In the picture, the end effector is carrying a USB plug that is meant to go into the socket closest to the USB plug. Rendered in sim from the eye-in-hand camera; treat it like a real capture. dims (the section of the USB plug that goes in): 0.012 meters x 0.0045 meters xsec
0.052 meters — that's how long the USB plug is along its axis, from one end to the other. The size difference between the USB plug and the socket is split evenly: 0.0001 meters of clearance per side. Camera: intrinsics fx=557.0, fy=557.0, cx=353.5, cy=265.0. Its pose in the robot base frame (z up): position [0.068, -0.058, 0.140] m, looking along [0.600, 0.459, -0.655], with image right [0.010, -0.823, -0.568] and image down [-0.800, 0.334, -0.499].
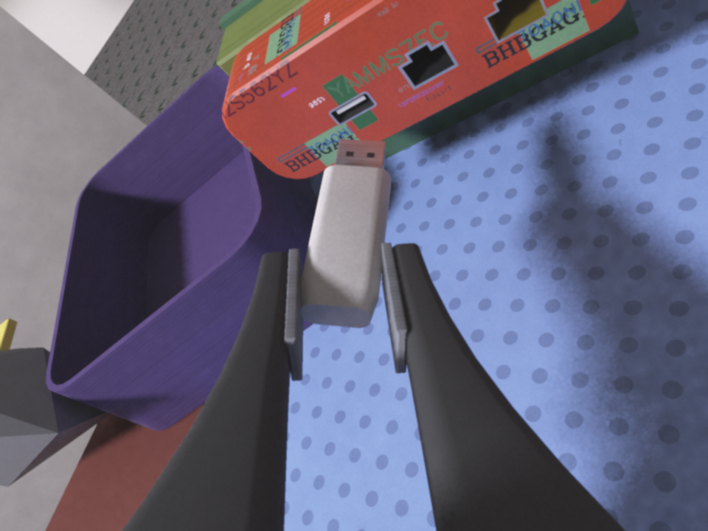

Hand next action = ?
Swing the USB plug's rear end 6 degrees to the right, pivoting on its tip. Roll it 33 degrees anticlockwise, as seen from its rear end. Move the USB plug 2.9 mm to the left and 3.5 mm away from the viewer. Then slide it straight in.
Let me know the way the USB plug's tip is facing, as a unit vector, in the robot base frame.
[0.99, -0.09, -0.06]
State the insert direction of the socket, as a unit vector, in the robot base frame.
[1.00, 0.00, 0.00]
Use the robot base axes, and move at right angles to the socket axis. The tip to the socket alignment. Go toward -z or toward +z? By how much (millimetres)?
-z, 1.2 mm
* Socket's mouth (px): (352, 108)
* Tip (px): (362, 146)
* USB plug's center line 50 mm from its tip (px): (337, 307)
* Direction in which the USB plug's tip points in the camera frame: [0.12, -0.79, 0.60]
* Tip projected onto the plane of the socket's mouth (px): (362, 98)
